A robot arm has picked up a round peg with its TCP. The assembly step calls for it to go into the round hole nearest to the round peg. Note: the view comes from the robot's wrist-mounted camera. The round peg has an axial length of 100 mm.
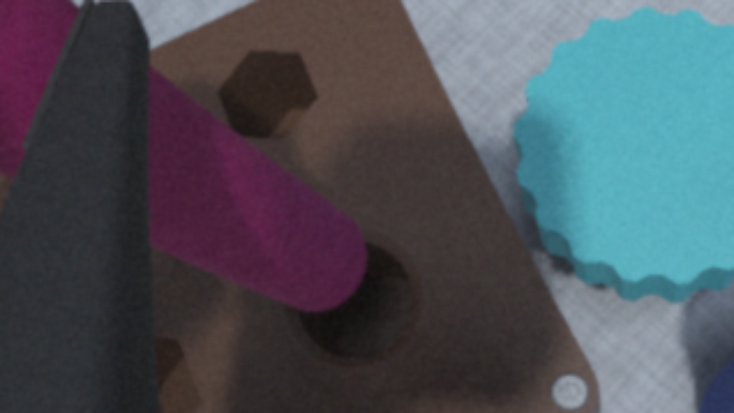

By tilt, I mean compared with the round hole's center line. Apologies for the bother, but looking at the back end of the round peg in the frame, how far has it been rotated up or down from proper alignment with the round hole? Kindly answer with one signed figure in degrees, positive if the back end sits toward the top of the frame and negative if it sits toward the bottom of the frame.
-4°
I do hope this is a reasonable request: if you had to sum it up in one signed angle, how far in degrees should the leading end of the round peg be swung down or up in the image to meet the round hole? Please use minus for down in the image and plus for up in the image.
-4°
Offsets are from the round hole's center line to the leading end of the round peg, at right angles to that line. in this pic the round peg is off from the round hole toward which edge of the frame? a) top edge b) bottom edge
a
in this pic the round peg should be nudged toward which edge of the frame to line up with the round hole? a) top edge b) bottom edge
b
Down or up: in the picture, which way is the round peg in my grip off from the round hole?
up
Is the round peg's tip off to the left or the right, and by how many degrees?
The right, 5°
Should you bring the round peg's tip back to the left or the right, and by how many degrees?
The left, 5°
